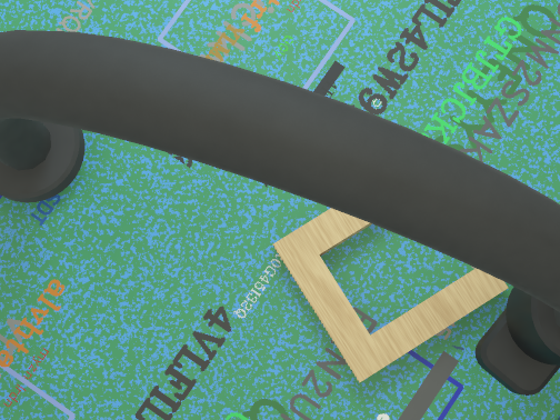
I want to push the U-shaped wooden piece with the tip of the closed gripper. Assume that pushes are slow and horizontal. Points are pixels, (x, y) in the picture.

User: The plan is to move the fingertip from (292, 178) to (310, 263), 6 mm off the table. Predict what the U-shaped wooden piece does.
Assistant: It slides, and turns counterclockwise by about 15° (seen from above).
